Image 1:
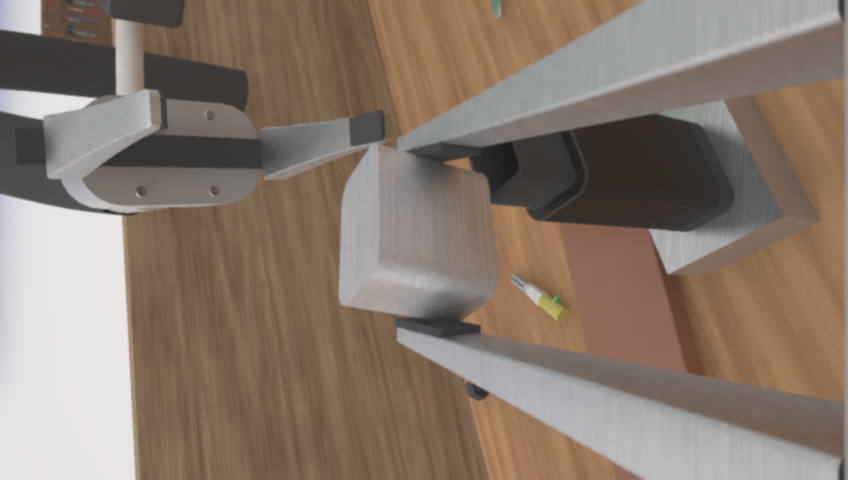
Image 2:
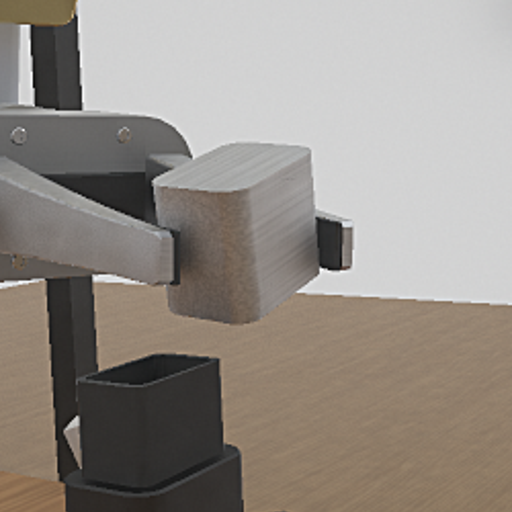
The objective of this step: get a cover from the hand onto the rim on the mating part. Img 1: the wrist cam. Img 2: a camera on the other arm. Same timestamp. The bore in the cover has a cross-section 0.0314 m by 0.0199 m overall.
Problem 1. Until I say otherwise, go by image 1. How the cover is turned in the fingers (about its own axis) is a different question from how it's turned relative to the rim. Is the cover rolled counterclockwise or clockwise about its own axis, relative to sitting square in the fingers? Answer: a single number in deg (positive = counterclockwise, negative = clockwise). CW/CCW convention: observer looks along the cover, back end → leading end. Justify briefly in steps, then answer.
Across its leading end, its midline runs from (463, 190) to (473, 312)
Square in the fingers, that would run from (480, 180) to (456, 317)
So it's rolled about 28° counterclockwise
Answer: 28

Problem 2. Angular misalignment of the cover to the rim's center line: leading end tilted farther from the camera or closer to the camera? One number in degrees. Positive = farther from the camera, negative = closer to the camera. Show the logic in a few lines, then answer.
Leading end at (468, 248)
20 mm back along its center line: (396, 232)
If it were straight, that would be at (402, 246)
The difference has a component of 9.5 px farther from the camera
At about 2.34 px/mm, that's 9.5 / 2.34 = 4.1 mm
Its back end leans asin(4.1 / 20) = 12° that way, so its leading end points closer to the camera
Answer: -12

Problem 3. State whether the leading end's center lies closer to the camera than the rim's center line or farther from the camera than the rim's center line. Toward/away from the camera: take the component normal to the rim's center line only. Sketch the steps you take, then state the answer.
Image 1: leading end at (468, 248), rim at (488, 145)
Image 2: leading end at (246, 289), rim at (150, 368)
Let g be the gap along the axis, d the offset away from image 1's camera, and s the offset downward in image 1
s ≈ 27.6 mm
In image 1 it looks 0.6 mm out along the axis: 0.76 g + 0.65 d - 0.07 s = 0.6
In image 2 it looks 16.6 mm out along the axis: 0.98 g - 0.2 d + 0.06 s = 16.6
Solving: g = 13.0 mm, d = -11.2 mm
Answer: Closer

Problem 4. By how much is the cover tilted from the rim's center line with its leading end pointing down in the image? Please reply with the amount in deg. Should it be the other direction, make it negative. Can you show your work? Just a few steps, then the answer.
Leading end at (468, 248)
20 mm back along its center line: (396, 232)
If it were straight, that would be at (402, 246)
The difference has a component of 11.9 px up in the image
At about 4.19 px/mm, that's 11.9 / 4.19 = 2.8 mm
Its back end leans asin(2.8 / 20) = 8° that way, so its leading end points down in the image
Answer: 8

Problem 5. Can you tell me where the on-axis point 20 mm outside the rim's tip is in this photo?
(430, 135)

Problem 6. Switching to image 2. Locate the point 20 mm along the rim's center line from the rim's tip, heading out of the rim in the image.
(145, 275)

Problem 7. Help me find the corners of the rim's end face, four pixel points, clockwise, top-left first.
(70, 380), (159, 352), (224, 358), (139, 388)

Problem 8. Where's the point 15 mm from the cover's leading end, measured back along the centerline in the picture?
(240, 228)

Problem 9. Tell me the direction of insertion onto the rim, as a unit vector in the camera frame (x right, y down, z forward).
[0.04, 0.99, 0.11]

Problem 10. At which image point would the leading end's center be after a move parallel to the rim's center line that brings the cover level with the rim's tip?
(248, 344)

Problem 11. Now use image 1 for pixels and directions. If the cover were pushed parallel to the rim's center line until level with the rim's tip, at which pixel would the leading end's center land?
(505, 249)
